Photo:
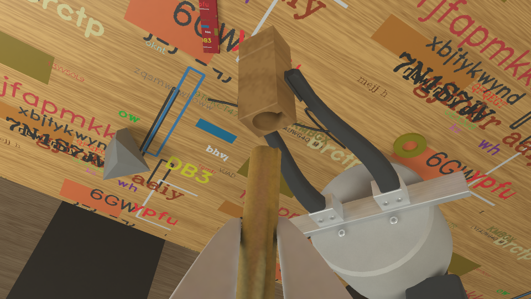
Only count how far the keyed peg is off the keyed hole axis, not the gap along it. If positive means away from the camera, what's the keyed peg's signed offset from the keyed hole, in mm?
+6 mm
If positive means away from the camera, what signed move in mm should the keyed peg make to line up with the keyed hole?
-6 mm
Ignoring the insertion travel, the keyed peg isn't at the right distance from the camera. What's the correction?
Bring it closer to the camera.
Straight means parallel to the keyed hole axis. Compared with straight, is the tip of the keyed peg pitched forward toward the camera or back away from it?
The tip is pitched back away from the camera.
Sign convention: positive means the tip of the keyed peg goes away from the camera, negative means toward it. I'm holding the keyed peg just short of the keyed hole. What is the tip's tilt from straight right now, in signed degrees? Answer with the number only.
10
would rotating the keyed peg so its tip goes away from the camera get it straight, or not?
no
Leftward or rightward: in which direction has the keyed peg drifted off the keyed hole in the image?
Leftward
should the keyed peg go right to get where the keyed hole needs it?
yes
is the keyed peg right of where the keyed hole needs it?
no
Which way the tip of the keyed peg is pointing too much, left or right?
It points too much to the right.
